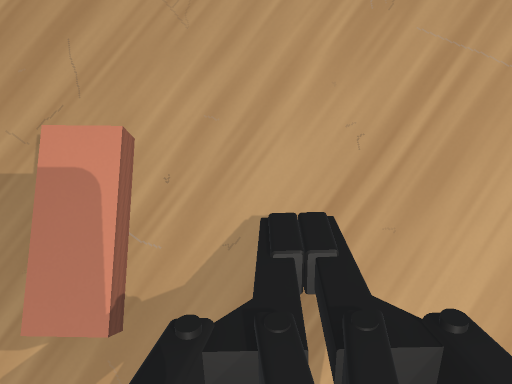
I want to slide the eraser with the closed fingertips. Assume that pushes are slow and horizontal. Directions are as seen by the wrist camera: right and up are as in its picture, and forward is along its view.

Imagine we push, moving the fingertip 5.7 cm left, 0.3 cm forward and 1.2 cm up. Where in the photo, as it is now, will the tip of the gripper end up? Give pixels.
(84, 185)

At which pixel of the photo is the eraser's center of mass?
(82, 228)

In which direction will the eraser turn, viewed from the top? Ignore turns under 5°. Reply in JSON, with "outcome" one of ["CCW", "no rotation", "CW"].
{"outcome": "CCW"}

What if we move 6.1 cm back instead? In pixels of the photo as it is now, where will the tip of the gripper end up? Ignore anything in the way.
(342, 275)

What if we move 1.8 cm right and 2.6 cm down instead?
(363, 328)

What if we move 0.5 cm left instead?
(276, 231)
